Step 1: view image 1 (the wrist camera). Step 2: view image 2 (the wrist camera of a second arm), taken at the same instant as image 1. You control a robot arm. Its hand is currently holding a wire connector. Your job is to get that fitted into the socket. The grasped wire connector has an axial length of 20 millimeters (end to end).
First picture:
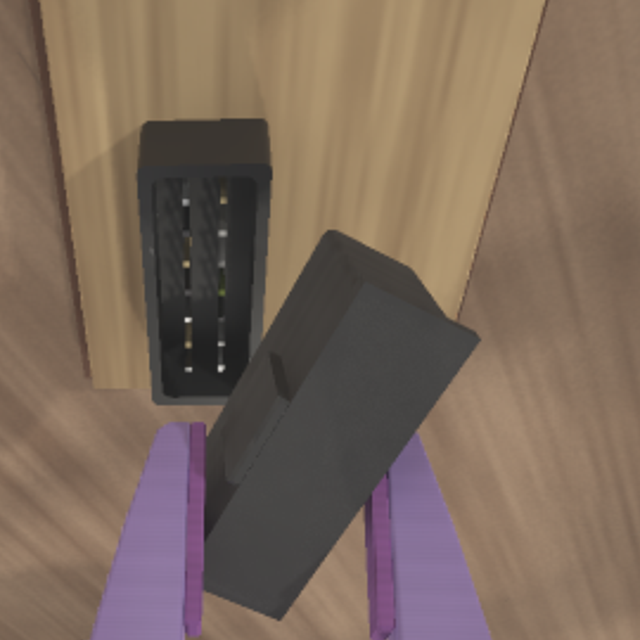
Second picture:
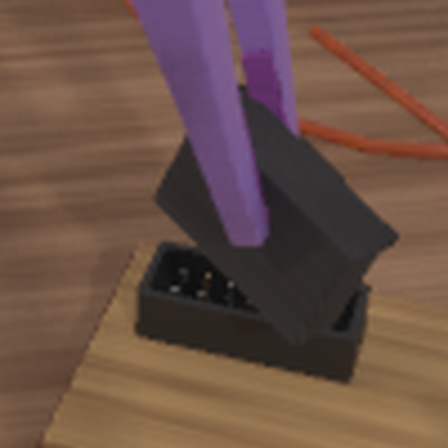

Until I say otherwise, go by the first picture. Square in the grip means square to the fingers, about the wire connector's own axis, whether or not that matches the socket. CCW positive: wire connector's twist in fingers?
-27°

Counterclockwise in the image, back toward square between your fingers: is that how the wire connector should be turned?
Yes

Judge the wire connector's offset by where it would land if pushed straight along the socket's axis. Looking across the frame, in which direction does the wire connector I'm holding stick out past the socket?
To the right.

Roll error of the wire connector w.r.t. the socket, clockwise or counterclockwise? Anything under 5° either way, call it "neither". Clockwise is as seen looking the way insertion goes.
Clockwise

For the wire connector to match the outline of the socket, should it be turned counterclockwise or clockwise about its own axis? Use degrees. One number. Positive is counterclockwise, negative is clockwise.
27

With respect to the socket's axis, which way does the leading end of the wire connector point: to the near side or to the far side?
Far side

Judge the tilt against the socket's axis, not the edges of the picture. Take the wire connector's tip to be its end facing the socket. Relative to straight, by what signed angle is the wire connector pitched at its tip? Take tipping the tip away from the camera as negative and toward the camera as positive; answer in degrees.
-20°

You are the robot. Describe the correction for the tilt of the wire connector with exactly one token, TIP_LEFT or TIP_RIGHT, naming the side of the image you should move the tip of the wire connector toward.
TIP_RIGHT

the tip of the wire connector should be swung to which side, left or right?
right
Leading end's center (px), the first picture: (293, 379)
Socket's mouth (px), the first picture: (204, 300)
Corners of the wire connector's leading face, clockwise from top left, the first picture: (327, 224), (418, 270), (265, 508), (184, 473)
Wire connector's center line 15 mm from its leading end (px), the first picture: (310, 443)
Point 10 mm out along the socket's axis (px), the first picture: (204, 357)
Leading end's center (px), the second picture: (242, 259)
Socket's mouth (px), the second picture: (254, 288)
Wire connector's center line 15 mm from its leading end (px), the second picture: (280, 193)
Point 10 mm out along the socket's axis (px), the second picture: (258, 239)
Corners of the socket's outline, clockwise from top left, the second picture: (166, 246), (361, 288), (347, 333), (146, 288)
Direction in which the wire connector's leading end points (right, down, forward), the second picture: [-0.35, 0.74, 0.58]
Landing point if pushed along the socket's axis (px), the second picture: (237, 327)
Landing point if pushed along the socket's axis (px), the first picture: (287, 300)
